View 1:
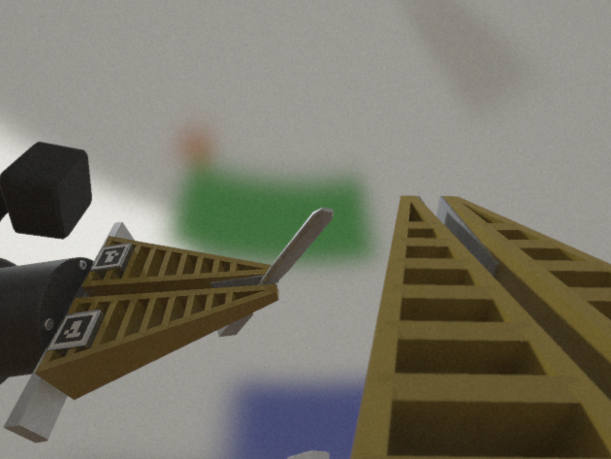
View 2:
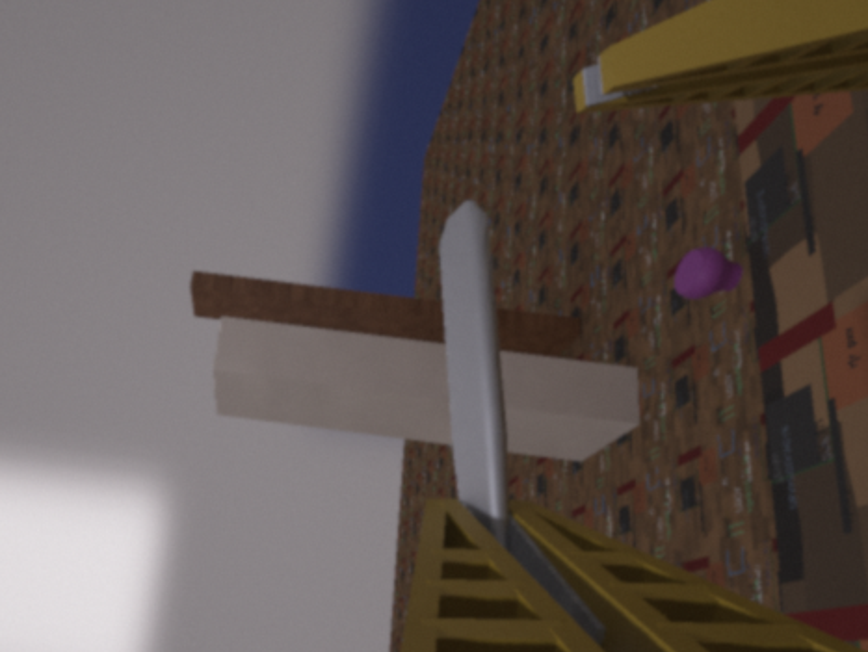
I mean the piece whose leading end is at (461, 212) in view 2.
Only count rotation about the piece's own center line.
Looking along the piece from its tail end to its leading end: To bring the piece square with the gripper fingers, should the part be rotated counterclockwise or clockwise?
counterclockwise
